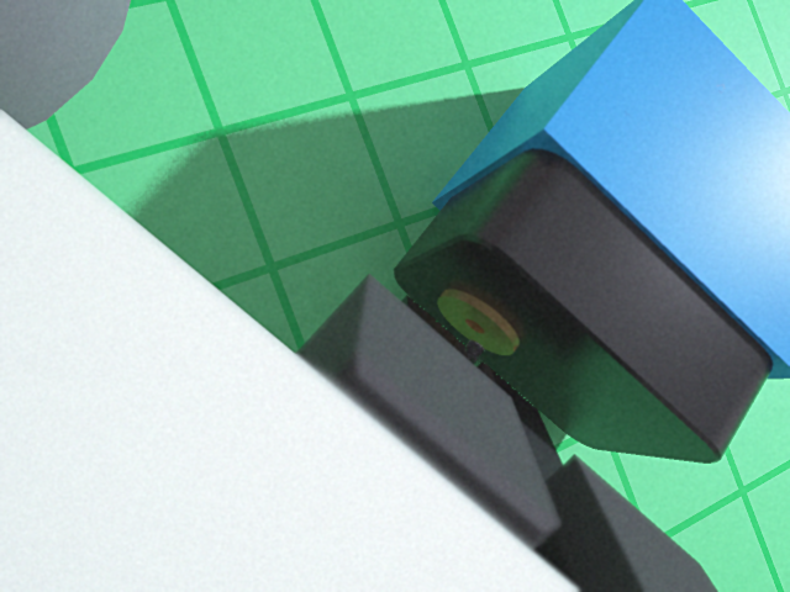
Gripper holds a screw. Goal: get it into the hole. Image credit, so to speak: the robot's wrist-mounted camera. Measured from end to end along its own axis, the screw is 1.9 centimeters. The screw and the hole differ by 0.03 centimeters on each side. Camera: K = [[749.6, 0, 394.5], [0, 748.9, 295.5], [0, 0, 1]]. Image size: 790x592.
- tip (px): (477, 345)
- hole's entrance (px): (474, 326)
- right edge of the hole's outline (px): (484, 333)
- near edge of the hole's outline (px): (477, 323)
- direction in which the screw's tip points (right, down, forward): [0.59, -0.77, 0.23]
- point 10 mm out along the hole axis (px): (438, 376)
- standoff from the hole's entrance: 2.1 mm
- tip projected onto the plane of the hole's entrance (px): (484, 334)
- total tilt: 4 deg
